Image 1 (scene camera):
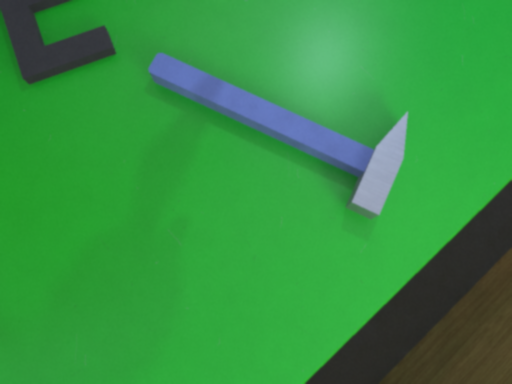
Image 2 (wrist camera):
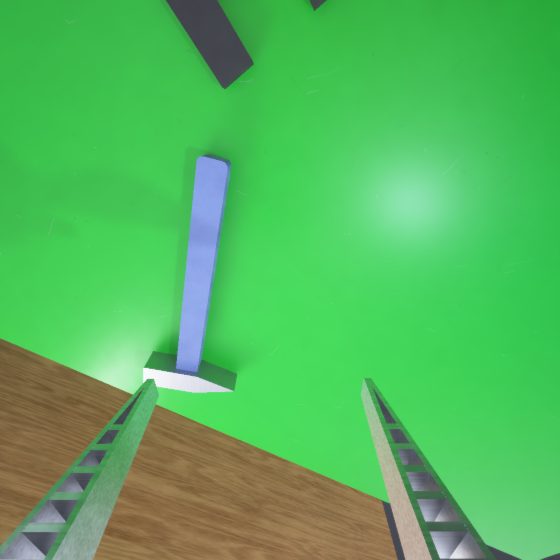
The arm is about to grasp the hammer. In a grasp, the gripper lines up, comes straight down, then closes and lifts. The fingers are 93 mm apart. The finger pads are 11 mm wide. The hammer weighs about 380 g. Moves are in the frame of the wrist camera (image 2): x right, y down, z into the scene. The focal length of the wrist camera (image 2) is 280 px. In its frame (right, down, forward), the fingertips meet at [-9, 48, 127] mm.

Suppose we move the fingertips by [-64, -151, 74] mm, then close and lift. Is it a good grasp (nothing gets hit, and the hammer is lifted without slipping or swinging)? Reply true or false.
false

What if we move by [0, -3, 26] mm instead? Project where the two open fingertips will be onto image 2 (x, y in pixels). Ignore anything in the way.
[177, 363] and [348, 362]

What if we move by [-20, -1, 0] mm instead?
[112, 384] and [317, 383]

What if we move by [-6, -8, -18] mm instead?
[121, 383] and [360, 382]

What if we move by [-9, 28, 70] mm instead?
[188, 388] and [320, 388]
